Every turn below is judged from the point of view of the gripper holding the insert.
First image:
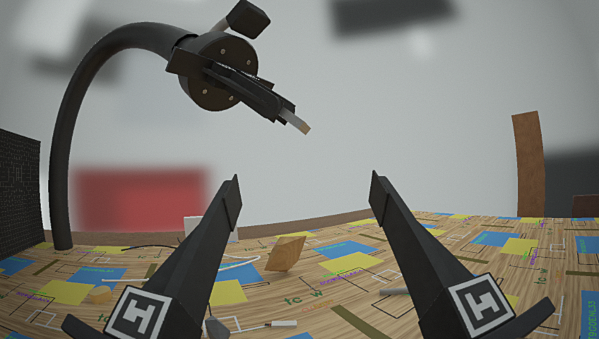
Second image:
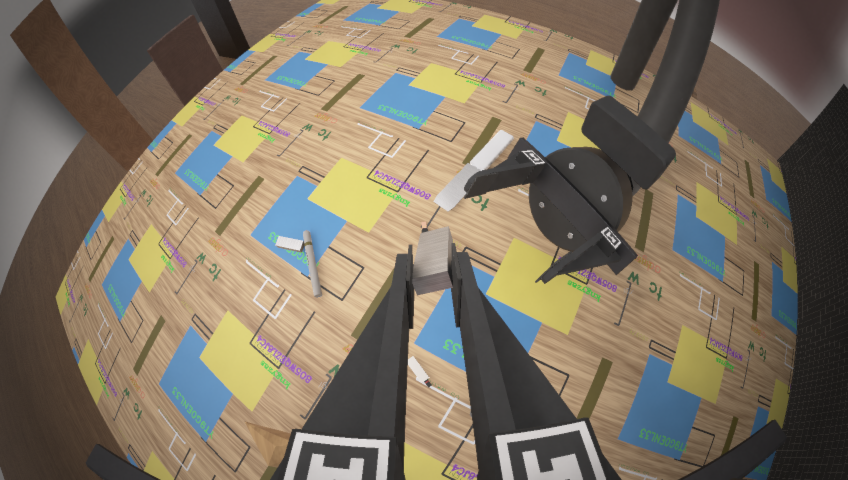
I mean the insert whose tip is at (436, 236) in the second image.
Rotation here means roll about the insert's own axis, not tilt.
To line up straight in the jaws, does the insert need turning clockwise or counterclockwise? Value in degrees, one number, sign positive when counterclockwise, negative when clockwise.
-16

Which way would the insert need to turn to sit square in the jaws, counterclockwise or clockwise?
clockwise
